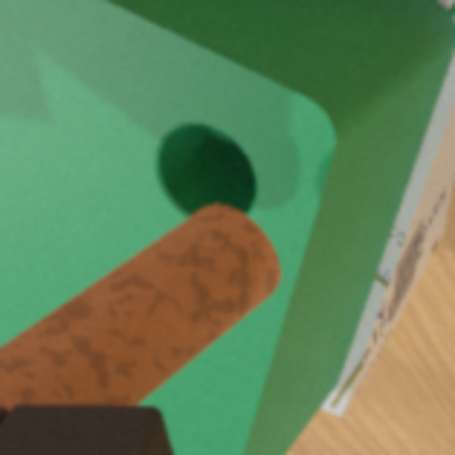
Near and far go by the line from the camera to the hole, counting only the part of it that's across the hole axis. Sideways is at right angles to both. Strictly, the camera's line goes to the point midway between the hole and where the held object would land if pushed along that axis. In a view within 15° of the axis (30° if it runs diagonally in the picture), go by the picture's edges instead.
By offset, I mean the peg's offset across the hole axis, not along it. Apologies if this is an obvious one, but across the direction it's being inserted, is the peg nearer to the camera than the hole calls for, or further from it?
nearer

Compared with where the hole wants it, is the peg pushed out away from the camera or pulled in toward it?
Pulled in

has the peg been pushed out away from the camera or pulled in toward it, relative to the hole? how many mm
pulled in toward the camera, 4.0 mm

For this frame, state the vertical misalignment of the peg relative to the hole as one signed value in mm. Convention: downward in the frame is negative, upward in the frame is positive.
-6.2 mm

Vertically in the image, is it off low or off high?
Low

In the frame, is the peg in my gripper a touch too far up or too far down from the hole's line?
down

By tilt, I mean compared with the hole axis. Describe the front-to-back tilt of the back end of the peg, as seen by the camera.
Leaning away from the camera

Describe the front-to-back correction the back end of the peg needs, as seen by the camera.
Leaning toward the camera
